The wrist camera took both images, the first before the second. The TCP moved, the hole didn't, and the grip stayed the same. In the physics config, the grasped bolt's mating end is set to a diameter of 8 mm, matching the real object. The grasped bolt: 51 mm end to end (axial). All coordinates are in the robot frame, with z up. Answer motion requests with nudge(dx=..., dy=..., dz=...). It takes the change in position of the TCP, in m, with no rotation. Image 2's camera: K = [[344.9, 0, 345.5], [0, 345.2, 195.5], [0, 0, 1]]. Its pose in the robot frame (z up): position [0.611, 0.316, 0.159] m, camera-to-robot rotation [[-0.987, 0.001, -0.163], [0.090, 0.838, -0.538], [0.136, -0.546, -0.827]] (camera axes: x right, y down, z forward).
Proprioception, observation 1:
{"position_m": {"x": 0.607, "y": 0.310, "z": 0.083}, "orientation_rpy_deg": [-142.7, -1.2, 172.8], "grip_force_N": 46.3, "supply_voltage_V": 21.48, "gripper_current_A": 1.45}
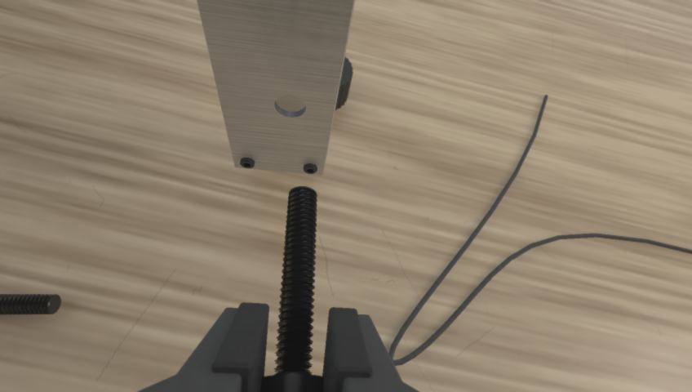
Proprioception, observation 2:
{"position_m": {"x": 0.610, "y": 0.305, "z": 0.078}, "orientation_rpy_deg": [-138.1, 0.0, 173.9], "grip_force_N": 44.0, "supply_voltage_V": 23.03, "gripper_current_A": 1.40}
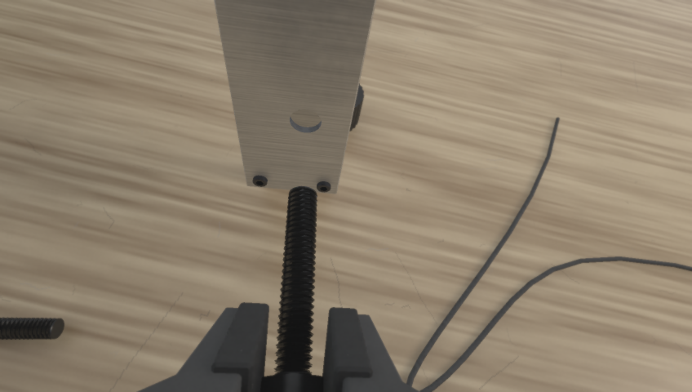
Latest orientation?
[-138.1, 0.0, 173.9]
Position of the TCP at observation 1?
{"x": 0.607, "y": 0.310, "z": 0.083}
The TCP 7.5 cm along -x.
nudge(dx=-0.075, dy=0.000, dz=0.000)
